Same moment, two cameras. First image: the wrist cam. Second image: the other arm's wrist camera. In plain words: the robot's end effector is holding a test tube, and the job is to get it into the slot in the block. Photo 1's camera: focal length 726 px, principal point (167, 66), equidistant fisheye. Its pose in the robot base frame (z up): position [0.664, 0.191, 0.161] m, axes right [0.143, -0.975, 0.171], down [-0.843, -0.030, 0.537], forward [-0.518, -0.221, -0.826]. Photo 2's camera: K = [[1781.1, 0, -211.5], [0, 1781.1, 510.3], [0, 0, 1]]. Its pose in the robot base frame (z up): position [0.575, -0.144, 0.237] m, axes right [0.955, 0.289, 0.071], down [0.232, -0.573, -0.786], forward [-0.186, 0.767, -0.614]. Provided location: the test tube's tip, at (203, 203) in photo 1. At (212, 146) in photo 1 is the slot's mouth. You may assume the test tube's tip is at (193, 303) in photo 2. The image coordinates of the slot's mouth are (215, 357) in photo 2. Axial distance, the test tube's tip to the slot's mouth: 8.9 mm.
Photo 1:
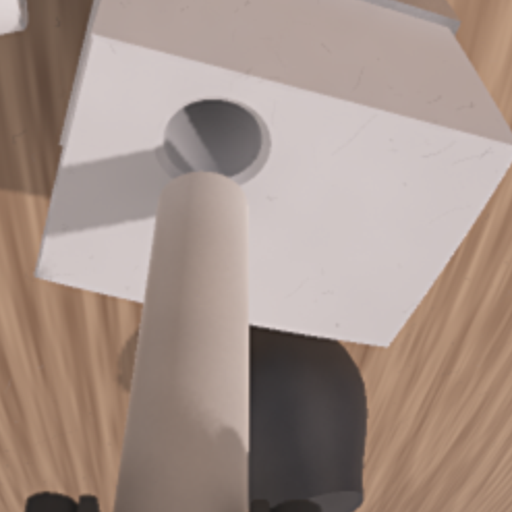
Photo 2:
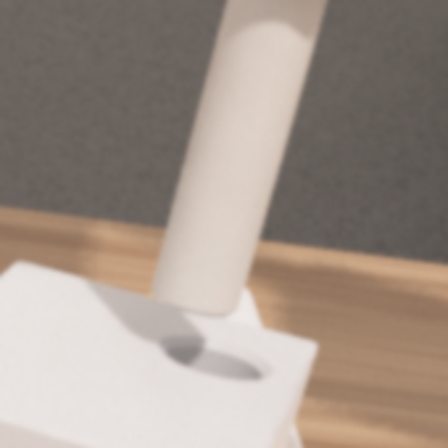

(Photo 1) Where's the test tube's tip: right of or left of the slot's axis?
Left
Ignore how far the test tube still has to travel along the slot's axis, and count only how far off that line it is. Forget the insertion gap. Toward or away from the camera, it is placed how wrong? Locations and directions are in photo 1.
Too far away from the camera
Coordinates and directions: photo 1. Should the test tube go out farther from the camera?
No
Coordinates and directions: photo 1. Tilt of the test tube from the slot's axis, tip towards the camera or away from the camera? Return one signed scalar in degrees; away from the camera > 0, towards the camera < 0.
+0.4
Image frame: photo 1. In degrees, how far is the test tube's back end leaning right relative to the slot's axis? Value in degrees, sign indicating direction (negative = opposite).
-1.9
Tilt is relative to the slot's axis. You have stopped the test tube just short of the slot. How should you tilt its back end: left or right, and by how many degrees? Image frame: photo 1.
Right, 1.9°
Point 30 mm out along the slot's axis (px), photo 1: (213, 259)
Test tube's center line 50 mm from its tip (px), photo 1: (185, 441)
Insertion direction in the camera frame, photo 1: [0.05, -0.49, 0.87]
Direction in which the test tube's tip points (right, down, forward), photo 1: [0.08, -0.49, 0.87]
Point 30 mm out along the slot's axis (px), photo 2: (259, 204)
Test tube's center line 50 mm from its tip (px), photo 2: (267, 34)
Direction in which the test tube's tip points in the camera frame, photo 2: [-0.17, 0.90, 0.40]
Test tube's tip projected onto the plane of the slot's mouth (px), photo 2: (180, 348)
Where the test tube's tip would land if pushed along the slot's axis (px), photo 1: (203, 173)
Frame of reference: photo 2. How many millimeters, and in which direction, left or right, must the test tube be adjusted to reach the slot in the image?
7 mm, right
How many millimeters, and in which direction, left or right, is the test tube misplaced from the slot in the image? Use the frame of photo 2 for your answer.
7 mm, left
